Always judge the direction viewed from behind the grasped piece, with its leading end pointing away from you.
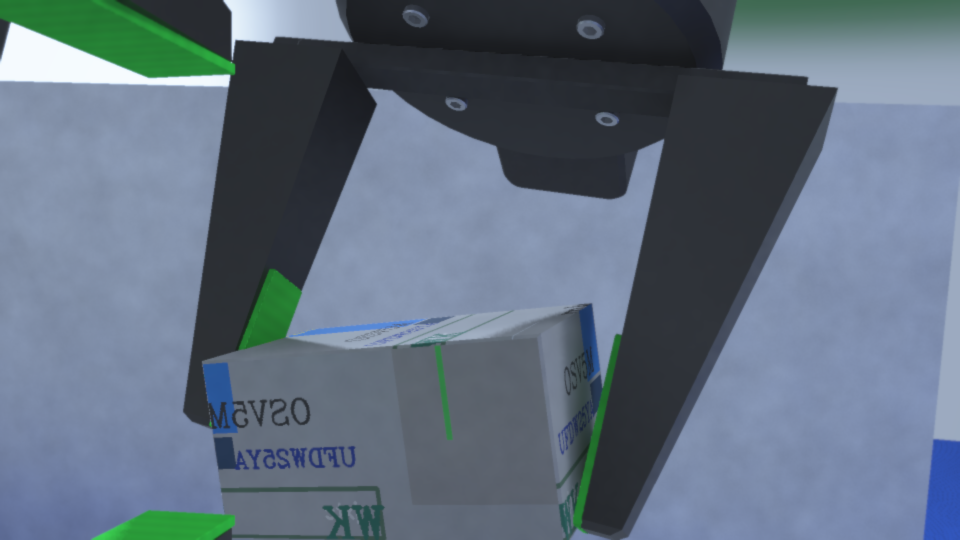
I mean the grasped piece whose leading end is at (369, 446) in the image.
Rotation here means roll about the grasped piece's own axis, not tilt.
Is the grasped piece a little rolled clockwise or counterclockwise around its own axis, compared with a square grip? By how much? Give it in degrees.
clockwise, 15°
